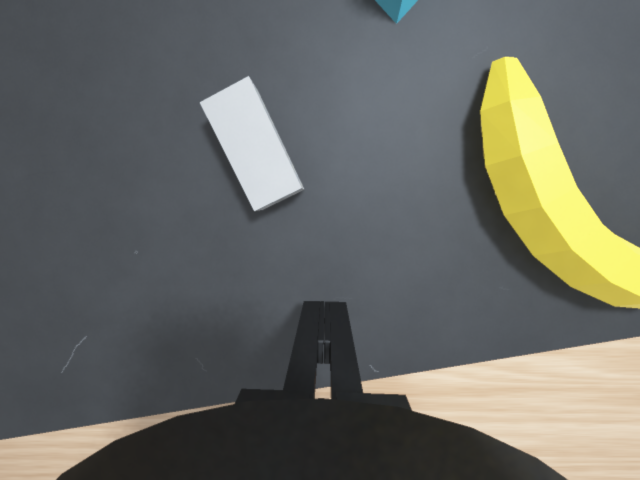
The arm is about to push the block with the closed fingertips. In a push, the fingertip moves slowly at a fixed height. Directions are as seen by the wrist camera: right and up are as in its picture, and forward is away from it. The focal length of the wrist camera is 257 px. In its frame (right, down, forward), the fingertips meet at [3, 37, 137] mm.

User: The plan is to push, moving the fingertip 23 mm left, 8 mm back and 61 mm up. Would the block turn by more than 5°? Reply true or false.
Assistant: false
